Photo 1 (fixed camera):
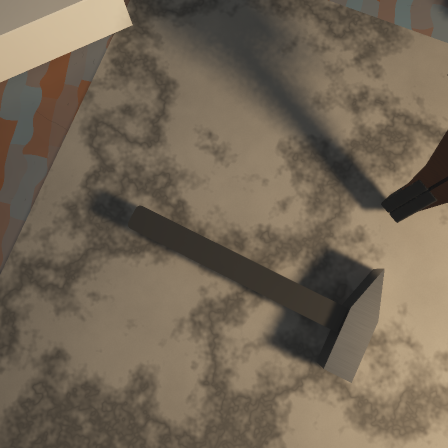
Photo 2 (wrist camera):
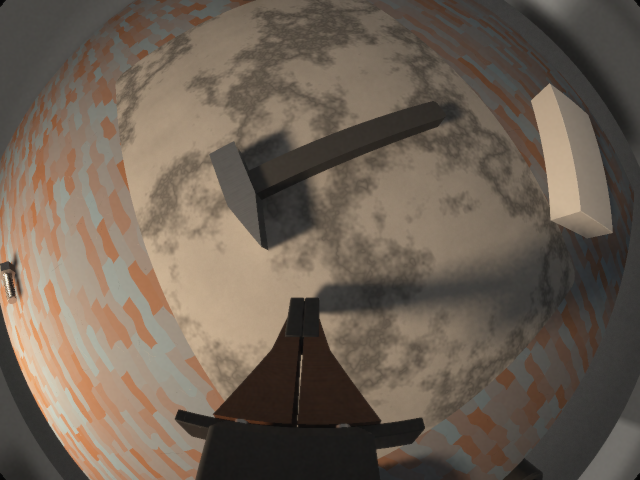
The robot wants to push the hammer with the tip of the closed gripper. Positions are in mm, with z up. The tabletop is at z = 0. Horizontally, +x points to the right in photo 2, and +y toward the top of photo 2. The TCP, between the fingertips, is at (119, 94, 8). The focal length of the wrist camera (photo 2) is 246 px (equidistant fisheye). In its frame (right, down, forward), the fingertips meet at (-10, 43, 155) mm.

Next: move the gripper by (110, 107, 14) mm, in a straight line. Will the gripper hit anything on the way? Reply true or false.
false
